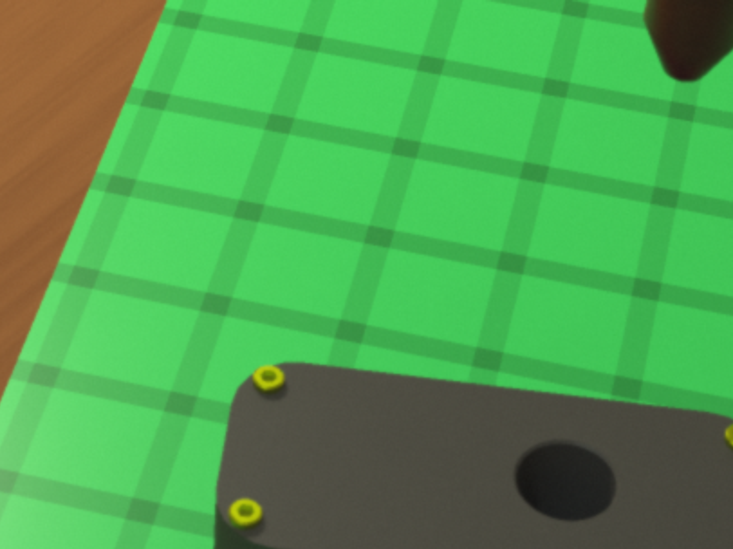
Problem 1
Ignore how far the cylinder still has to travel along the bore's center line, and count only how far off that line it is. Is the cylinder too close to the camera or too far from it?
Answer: Too far
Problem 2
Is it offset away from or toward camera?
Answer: Away
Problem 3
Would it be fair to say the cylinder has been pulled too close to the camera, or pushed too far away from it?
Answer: pushed
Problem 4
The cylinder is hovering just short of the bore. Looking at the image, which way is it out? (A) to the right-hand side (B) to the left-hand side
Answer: A
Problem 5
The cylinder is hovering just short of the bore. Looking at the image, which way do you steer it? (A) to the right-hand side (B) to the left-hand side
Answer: B
